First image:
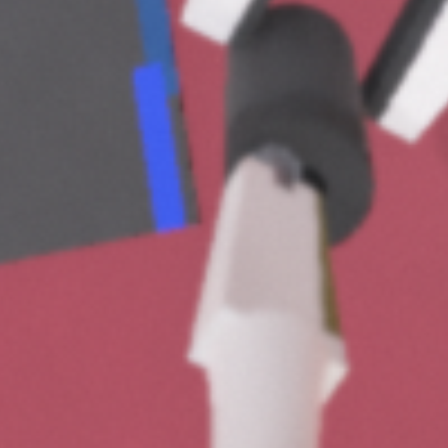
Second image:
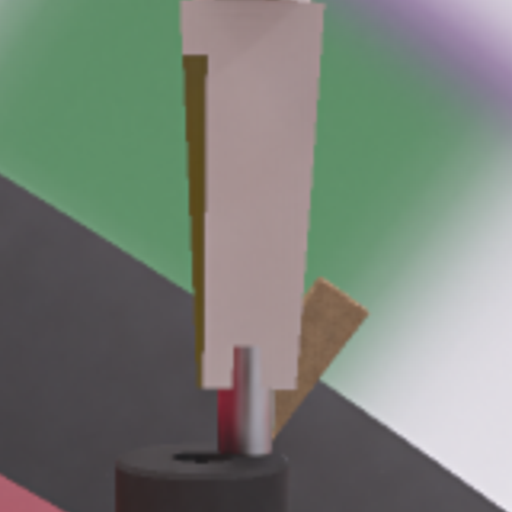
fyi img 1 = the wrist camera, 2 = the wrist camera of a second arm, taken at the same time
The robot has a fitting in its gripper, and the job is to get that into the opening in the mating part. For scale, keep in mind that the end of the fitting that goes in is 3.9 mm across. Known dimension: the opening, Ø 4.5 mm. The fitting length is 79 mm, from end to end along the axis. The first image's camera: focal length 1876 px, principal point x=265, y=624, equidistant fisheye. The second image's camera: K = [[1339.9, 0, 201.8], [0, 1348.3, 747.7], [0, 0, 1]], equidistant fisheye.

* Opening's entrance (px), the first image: x=299, y=189
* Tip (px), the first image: x=273, y=166
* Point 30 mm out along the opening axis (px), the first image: x=312, y=364
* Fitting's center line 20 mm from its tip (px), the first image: x=270, y=280
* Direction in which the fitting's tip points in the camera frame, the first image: [0.02, -0.63, 0.78]
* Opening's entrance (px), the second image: x=202, y=457
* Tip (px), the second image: x=244, y=452
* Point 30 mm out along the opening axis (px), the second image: x=202, y=39
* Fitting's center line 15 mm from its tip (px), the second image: x=248, y=241
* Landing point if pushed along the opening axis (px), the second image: x=244, y=459
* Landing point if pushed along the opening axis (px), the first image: x=273, y=163
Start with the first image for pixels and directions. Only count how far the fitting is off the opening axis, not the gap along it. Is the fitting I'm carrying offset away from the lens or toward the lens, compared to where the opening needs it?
It's offset toward the lens.
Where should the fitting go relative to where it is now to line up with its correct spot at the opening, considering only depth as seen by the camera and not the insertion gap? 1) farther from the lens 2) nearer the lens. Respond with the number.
1
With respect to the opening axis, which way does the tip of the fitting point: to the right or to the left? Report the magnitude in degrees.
2° right
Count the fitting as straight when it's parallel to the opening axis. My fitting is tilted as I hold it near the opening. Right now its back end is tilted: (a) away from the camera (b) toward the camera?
a
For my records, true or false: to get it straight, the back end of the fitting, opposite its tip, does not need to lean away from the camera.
True
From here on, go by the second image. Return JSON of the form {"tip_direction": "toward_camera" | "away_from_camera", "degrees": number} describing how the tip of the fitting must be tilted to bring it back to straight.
{"tip_direction": "away_from_camera", "degrees": 2}
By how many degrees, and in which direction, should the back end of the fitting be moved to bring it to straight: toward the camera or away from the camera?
2°, toward the camera
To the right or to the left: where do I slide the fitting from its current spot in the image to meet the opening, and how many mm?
To the left, 3.1 mm
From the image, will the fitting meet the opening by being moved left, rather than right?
Yes
